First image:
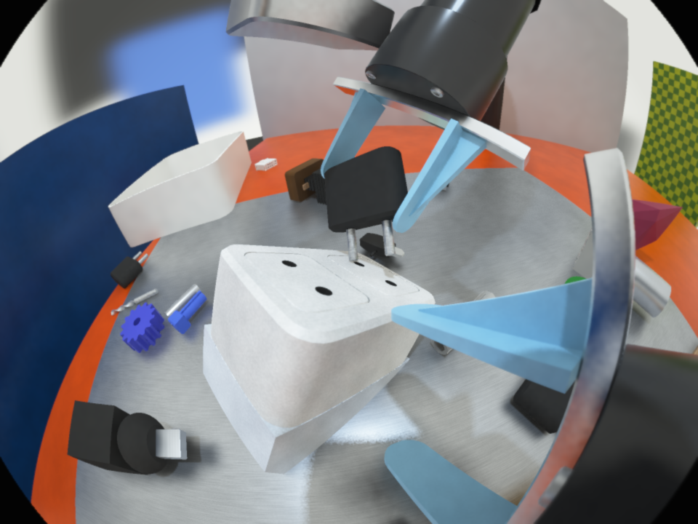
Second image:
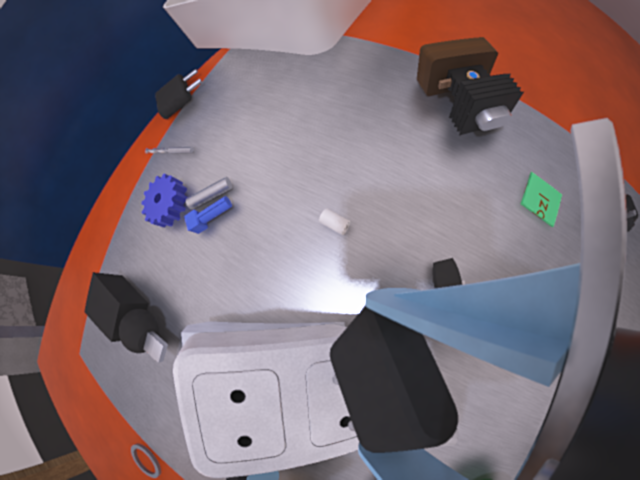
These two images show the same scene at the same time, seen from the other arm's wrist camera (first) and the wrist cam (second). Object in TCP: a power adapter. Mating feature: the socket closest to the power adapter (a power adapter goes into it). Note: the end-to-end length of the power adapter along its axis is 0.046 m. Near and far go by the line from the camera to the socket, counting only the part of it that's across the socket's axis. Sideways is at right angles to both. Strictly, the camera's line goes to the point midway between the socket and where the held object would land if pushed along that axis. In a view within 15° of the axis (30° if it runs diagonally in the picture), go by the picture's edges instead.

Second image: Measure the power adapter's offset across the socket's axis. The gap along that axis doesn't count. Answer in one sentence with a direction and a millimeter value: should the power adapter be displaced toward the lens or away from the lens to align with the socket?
It should be displaced 3.8 mm away from the lens.
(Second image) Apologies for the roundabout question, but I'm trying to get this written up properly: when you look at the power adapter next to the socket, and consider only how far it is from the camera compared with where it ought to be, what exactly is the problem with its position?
It's too close to the camera
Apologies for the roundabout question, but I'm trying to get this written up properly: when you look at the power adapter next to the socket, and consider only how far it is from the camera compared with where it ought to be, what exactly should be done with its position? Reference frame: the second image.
Move it farther from the camera
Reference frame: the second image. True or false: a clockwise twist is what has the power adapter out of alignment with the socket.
False
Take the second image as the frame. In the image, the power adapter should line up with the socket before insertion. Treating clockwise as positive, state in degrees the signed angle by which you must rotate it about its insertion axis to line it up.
+3°
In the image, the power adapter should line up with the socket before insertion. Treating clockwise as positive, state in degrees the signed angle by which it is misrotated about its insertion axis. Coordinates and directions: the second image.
-3°
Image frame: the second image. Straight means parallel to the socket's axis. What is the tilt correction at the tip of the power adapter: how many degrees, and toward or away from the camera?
25° toward the camera
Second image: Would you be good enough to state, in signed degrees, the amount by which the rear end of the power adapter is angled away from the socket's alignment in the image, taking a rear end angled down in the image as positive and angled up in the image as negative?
-21°
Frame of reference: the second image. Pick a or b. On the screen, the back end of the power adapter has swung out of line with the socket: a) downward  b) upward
b
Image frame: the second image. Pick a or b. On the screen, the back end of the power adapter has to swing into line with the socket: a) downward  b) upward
a
